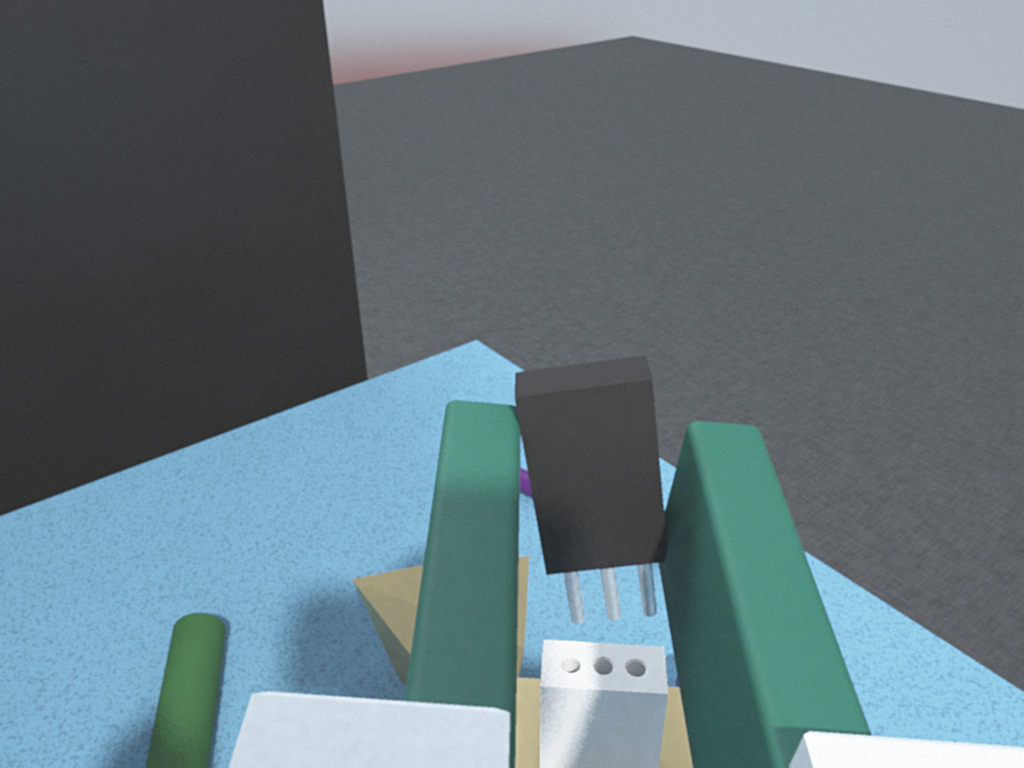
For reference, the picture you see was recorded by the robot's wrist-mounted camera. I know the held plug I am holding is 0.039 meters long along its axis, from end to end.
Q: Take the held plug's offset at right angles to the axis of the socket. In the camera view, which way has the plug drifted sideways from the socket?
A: To the right

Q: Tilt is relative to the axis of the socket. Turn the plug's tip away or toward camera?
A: away

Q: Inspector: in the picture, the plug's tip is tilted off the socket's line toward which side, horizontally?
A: Right

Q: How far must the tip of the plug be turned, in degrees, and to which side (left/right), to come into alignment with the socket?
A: 9 degrees, left

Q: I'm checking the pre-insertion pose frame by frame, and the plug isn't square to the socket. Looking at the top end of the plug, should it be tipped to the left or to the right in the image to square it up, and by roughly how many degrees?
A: To the right, about 9°

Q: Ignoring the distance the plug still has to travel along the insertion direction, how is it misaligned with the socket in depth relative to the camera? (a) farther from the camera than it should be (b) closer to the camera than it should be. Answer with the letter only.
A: b

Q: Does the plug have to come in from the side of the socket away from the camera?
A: No

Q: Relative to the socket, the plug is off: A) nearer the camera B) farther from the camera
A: A

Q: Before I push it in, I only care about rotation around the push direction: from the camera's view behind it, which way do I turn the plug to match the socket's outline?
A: Clockwise

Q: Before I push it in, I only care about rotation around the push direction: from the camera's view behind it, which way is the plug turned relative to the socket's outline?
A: Counterclockwise
